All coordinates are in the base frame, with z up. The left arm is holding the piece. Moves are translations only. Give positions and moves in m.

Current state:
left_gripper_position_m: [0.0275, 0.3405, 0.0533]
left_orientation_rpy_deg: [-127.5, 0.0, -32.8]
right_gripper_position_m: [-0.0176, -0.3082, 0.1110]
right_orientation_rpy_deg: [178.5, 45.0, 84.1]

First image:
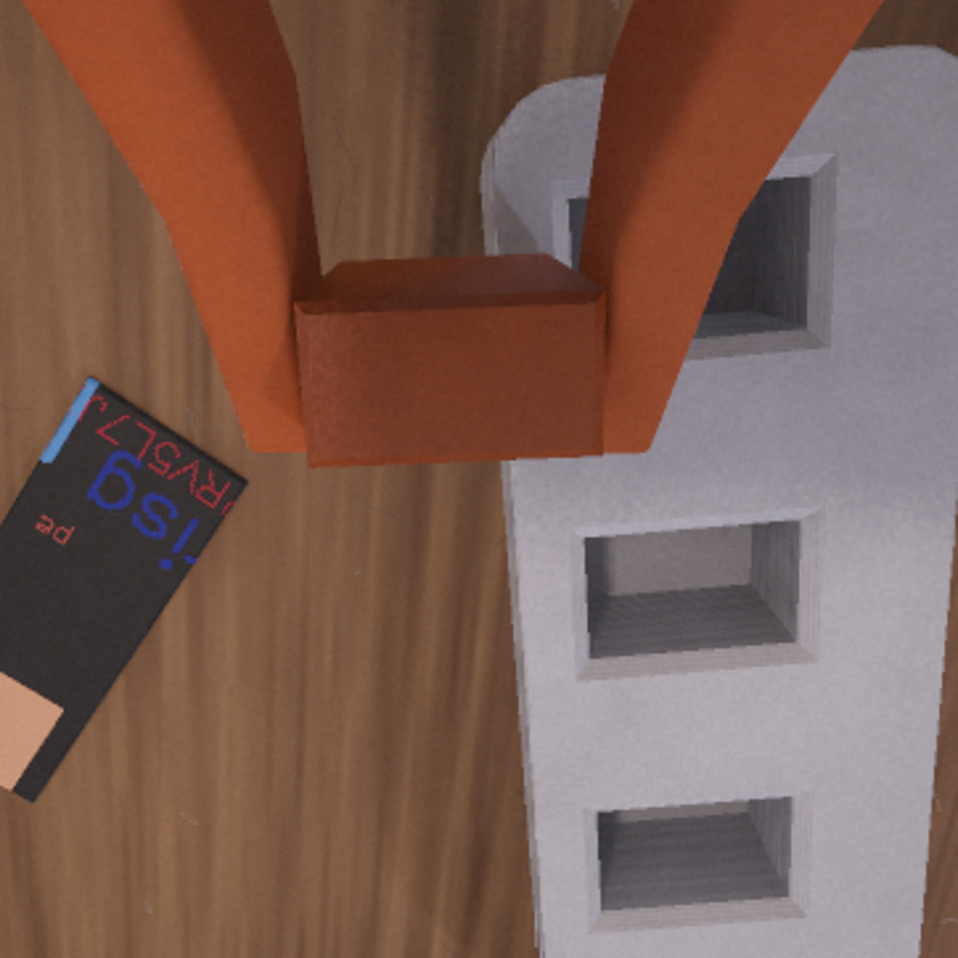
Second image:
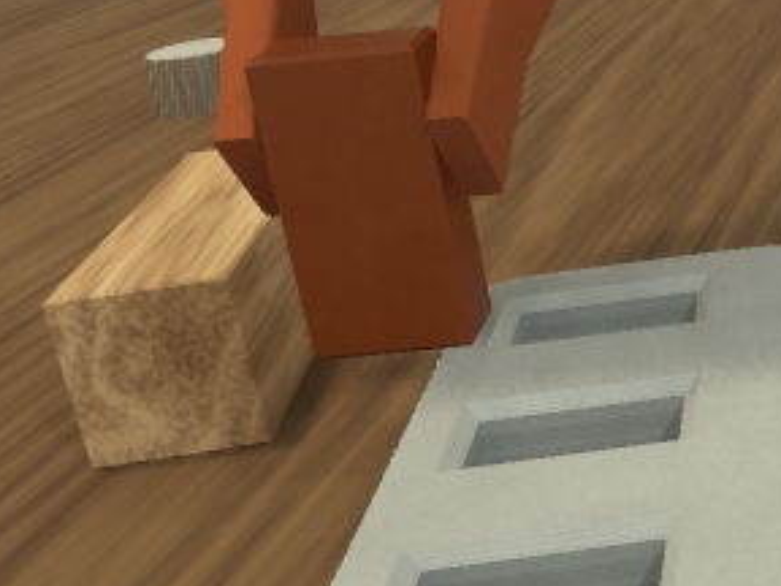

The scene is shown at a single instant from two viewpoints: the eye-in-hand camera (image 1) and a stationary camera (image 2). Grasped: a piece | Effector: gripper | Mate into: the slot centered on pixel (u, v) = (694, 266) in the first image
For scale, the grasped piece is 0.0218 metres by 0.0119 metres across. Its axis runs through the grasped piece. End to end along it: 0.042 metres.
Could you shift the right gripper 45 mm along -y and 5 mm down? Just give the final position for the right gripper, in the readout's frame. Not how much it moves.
[-0.0176, -0.3532, 0.1060]

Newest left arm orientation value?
[-127.5, 0.0, -32.8]
